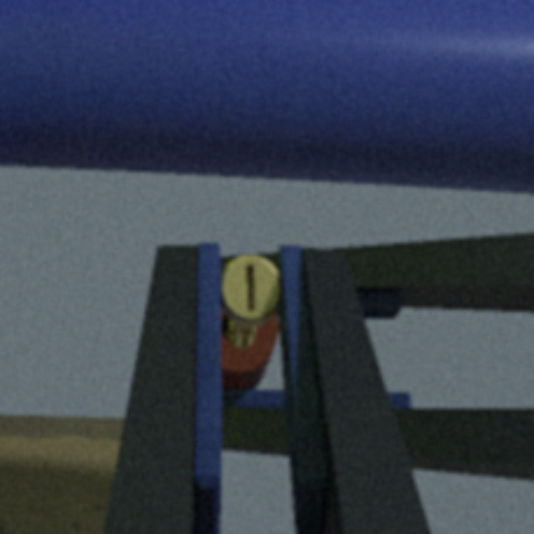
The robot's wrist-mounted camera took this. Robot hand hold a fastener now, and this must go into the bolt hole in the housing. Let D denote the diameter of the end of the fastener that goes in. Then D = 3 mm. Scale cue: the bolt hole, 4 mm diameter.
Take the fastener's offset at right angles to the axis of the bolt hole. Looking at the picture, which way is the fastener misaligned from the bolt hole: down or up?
Down
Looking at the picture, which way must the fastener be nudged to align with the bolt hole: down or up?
Up
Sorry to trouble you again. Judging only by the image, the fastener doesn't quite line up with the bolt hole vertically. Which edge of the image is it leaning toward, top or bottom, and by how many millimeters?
Bottom, 1.8 mm
